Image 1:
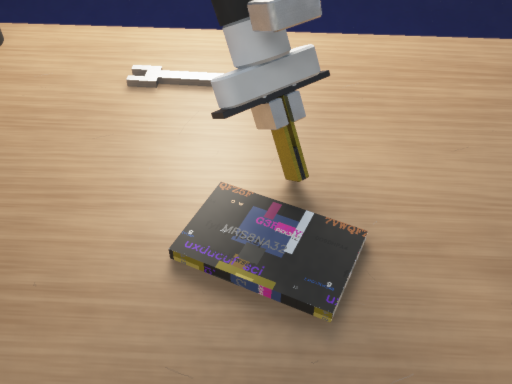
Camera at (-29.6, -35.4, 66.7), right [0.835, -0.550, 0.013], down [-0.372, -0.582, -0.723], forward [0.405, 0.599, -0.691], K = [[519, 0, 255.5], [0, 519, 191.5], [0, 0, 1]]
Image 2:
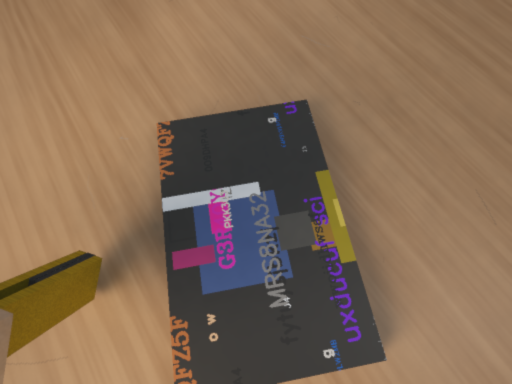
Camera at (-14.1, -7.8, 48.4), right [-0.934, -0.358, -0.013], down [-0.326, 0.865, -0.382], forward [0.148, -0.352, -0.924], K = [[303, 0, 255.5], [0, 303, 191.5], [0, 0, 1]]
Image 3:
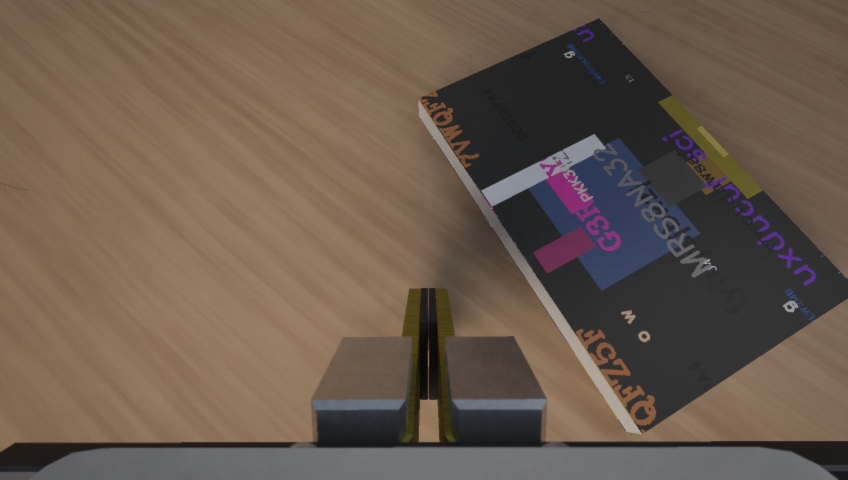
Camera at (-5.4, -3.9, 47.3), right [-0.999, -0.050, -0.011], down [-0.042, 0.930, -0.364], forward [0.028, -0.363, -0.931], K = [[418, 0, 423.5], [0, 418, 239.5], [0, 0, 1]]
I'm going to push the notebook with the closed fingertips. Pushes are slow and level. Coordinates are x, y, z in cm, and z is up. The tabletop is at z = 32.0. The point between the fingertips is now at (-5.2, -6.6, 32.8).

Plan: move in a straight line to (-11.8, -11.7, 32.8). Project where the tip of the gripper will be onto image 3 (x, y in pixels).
(604, 196)

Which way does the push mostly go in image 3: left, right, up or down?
right

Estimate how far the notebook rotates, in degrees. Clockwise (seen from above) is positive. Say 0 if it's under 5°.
0

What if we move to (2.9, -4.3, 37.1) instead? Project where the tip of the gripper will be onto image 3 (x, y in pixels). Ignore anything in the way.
(80, 363)

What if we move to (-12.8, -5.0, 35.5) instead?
(707, 372)

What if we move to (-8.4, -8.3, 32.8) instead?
(518, 276)

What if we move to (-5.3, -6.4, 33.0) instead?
(429, 324)
